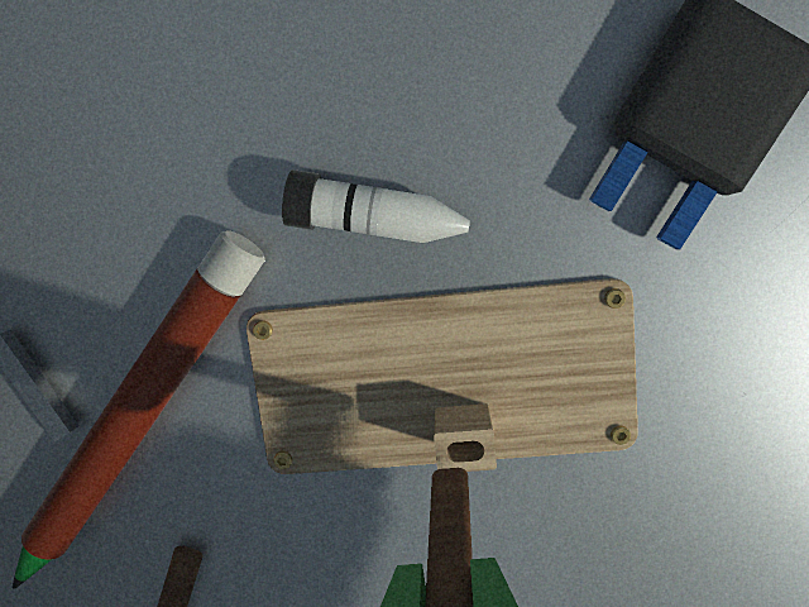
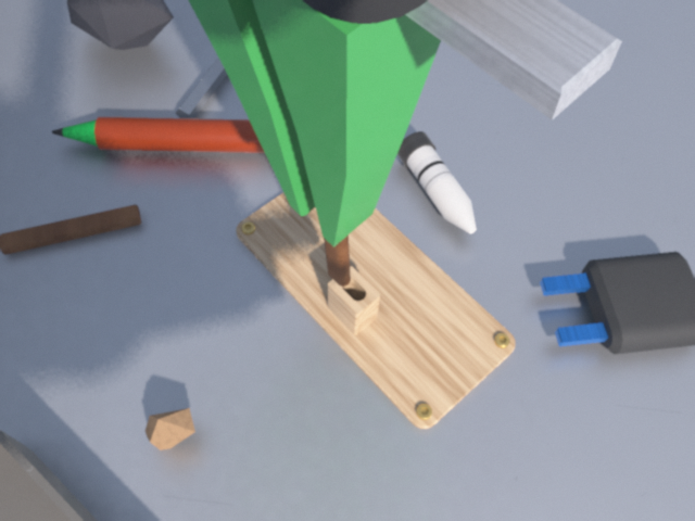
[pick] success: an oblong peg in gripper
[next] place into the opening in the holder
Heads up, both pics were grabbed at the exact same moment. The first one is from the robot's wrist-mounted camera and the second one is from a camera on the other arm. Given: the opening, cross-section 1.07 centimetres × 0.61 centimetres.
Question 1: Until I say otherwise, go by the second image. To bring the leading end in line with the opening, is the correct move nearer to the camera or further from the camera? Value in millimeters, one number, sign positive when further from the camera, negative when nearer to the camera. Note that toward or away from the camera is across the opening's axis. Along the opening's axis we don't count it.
-1.2
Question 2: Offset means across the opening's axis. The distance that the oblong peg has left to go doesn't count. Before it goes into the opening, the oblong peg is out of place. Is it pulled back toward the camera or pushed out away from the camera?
Pushed out
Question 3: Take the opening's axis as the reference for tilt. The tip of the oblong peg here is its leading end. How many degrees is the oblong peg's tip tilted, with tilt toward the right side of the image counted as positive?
3°
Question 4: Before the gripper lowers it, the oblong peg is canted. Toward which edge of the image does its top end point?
Left
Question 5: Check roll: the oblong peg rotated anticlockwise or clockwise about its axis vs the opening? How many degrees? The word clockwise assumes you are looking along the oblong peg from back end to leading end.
Anticlockwise, 1°
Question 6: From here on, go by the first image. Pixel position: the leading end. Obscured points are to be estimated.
(449, 475)
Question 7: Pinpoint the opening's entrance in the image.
(465, 451)
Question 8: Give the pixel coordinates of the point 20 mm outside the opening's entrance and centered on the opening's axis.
(468, 486)
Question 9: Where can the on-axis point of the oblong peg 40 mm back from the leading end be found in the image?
(449, 572)
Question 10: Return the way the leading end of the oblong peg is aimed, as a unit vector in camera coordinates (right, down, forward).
[0.07, -0.26, 0.96]
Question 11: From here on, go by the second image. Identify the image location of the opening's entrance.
(353, 289)
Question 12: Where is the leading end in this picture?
(339, 276)
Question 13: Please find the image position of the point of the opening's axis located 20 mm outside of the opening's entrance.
(355, 262)
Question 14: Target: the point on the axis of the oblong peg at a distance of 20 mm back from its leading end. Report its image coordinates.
(336, 249)
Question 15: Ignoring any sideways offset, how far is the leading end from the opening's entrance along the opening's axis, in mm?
7.3 mm
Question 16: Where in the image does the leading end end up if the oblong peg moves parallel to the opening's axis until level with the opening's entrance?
(338, 286)
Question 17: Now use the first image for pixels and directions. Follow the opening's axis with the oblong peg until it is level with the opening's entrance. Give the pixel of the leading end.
(449, 463)
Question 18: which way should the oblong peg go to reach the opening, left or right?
right
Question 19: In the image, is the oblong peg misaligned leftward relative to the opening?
Yes
